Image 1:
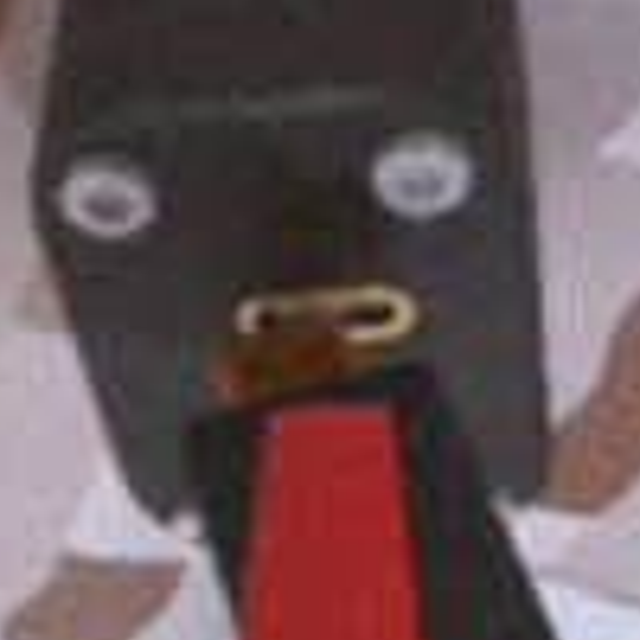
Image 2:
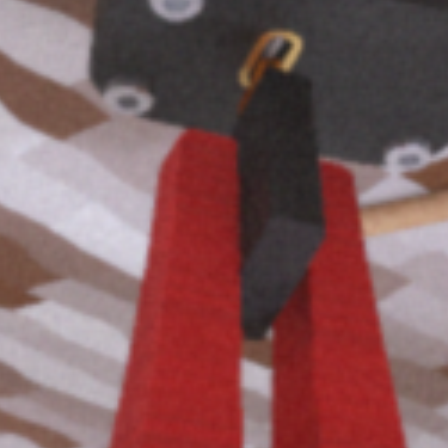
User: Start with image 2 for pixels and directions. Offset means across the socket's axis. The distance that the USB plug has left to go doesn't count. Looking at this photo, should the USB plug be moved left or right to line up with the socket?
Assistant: It should be moved right.
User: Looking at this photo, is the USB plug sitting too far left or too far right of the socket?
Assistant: It's sitting too far left.
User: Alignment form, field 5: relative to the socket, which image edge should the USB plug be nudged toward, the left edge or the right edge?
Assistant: Right edge
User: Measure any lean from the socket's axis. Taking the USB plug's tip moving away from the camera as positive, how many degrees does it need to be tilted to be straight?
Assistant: -18°
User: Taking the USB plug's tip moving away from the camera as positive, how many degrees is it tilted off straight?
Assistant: 18°
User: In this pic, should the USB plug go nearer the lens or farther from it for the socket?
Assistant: Nearer
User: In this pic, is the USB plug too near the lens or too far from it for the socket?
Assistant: Too far
